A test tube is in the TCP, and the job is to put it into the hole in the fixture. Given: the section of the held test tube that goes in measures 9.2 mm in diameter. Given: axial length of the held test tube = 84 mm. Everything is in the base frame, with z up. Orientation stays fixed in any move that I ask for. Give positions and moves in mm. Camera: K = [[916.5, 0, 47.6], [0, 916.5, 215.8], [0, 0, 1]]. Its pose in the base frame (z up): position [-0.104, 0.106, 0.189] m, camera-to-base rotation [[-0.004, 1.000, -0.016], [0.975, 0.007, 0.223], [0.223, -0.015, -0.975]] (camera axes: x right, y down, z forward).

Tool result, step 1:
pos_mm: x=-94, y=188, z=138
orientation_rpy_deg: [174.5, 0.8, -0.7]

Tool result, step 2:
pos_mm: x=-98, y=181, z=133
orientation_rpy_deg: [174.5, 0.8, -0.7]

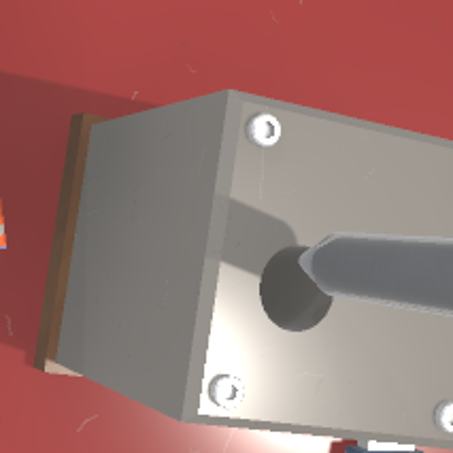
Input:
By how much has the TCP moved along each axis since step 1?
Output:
x=-4, y=-7, z=-5

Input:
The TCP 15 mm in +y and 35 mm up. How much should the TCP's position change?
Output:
x=0, y=15, z=35

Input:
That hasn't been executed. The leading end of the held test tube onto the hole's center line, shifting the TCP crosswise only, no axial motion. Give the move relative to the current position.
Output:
x=4, y=0, z=0
